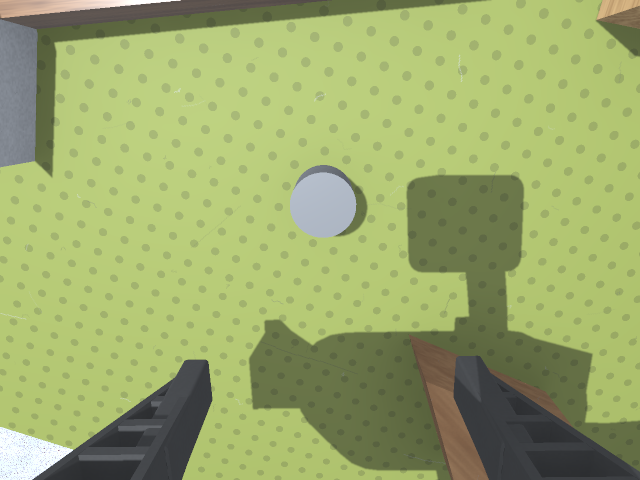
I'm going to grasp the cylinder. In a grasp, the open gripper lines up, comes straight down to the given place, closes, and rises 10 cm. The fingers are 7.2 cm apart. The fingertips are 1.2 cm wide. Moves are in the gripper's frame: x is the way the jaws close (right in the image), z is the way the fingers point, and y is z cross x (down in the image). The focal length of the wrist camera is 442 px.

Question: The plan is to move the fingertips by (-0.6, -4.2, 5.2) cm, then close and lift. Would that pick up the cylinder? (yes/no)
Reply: yes

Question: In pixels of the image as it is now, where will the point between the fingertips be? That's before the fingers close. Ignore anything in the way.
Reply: (313, 205)

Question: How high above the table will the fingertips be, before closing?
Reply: 0.6 cm
